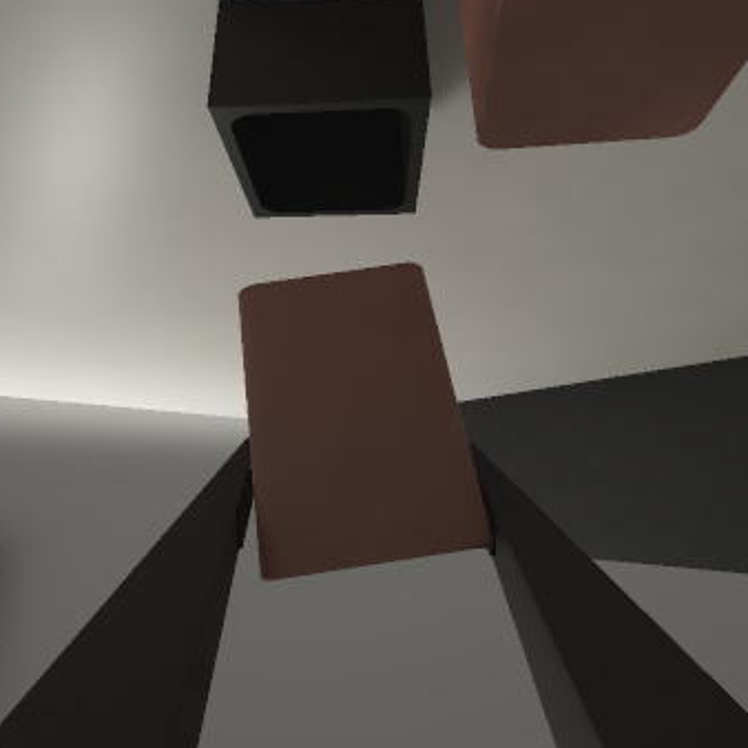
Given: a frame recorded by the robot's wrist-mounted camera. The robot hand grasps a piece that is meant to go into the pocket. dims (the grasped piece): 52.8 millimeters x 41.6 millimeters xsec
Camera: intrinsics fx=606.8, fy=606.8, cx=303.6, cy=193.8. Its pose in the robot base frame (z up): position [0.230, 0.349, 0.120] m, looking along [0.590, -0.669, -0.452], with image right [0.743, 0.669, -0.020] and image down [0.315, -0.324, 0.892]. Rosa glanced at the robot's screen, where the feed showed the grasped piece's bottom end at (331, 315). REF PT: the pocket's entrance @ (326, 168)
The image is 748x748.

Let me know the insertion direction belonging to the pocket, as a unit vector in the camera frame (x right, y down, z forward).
[0.02, -0.89, 0.45]
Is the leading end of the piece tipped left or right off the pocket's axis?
Left
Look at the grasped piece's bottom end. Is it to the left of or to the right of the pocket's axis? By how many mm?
1.3 mm right
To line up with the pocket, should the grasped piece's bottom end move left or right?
Left
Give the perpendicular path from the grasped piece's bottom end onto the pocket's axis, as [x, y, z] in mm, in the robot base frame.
[-0.8, -1.0, 0.0]
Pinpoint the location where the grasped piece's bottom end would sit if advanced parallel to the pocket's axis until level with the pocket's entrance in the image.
(331, 168)
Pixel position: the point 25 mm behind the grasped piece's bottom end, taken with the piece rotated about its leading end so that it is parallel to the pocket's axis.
(331, 419)
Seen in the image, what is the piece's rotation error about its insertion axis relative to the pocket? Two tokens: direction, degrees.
clockwise 3
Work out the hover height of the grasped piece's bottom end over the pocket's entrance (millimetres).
42.7
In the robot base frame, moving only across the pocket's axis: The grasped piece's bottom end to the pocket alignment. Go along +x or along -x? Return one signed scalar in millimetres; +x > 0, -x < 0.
-0.8
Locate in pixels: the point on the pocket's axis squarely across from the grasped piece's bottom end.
(326, 315)
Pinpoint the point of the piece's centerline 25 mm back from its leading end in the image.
(348, 417)
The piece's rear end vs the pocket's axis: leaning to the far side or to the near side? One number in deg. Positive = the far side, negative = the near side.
-5
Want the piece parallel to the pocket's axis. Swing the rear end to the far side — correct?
Yes
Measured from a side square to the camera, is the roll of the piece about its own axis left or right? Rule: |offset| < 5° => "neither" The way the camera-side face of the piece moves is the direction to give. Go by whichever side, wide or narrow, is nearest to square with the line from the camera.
neither
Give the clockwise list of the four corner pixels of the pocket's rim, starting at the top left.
(225, 115), (414, 107), (404, 209), (263, 213)
